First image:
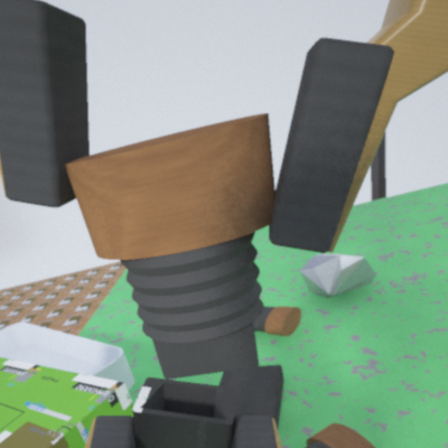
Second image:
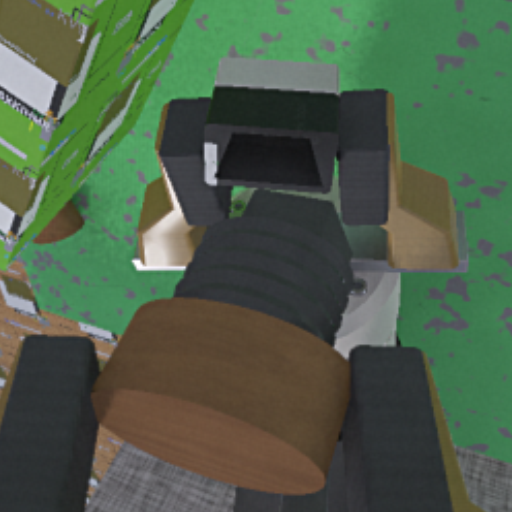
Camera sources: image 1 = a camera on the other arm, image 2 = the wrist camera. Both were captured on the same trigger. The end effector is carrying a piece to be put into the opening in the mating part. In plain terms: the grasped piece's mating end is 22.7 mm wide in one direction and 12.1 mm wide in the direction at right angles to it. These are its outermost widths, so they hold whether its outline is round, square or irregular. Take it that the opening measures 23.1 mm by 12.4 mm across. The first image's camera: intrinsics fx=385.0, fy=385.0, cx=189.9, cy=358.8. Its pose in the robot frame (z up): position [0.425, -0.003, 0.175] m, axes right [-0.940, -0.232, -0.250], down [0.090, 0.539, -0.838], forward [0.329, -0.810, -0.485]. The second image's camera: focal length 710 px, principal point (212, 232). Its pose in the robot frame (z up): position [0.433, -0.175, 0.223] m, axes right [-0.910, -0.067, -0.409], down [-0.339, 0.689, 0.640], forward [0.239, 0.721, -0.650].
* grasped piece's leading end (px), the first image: (211, 359)
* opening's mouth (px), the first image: (186, 399)
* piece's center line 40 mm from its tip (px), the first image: (174, 190)
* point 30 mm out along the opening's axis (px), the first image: (190, 298)
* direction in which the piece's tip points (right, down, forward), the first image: [0.21, 0.82, 0.54]
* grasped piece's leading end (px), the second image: (295, 217)
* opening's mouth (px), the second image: (269, 159)
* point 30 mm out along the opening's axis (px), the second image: (257, 268)
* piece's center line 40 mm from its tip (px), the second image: (220, 391)
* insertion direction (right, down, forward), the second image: [0.13, -0.70, 0.70]
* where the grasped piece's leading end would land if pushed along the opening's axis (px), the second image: (298, 167)
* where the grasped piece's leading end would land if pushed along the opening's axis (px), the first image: (207, 405)

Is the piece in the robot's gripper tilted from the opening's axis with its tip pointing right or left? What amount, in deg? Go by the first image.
right, 14.2°

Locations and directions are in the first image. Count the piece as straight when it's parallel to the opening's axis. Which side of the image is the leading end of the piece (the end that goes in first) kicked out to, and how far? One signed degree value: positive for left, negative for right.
-14.2°

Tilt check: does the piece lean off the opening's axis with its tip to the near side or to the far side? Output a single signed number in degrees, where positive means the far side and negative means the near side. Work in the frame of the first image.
1.0

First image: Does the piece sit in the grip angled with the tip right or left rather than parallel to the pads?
right

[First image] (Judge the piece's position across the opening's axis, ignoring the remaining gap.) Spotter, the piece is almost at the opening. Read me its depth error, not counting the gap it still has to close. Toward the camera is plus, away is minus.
+2.1 mm

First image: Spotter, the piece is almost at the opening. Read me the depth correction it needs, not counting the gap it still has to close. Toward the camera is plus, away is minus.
-2.1 mm

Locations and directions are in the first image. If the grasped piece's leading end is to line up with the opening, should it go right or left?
left

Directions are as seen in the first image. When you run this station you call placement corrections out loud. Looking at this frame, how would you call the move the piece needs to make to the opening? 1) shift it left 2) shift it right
1

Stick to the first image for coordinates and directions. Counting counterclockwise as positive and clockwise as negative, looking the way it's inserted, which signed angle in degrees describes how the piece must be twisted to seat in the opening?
-5.9°
